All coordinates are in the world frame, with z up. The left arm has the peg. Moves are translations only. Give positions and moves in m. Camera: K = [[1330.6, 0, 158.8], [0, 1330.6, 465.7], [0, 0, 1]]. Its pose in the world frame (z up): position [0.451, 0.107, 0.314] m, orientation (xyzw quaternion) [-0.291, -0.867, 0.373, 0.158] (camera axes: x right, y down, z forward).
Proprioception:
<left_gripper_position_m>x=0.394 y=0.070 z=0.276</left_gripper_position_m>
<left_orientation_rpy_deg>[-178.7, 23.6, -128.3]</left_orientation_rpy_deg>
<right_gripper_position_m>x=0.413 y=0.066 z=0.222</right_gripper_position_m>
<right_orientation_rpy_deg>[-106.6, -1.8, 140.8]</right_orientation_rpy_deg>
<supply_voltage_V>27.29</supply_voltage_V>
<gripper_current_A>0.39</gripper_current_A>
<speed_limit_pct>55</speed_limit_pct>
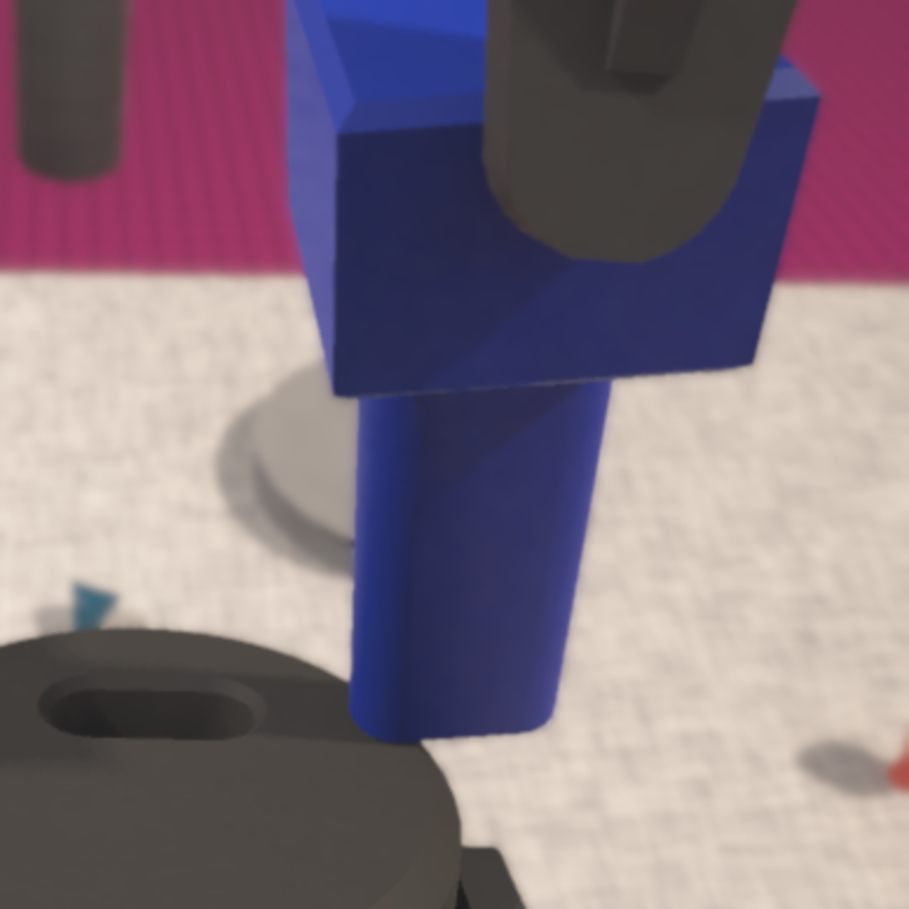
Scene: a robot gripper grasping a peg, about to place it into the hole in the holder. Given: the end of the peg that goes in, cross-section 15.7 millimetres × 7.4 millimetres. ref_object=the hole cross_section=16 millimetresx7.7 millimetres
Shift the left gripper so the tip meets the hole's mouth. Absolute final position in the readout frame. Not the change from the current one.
x=0.411 y=0.055 z=0.273
